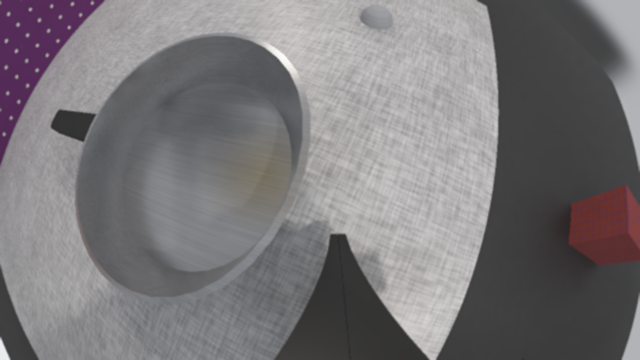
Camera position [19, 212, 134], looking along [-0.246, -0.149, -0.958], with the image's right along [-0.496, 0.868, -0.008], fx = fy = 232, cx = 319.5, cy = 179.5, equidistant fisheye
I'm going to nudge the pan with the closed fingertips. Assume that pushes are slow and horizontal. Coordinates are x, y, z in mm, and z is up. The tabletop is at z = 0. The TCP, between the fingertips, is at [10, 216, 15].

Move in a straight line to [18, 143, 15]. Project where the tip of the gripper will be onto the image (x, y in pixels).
[218, 181]

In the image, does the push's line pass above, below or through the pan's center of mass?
Through it

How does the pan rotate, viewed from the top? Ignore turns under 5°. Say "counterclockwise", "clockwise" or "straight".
straight
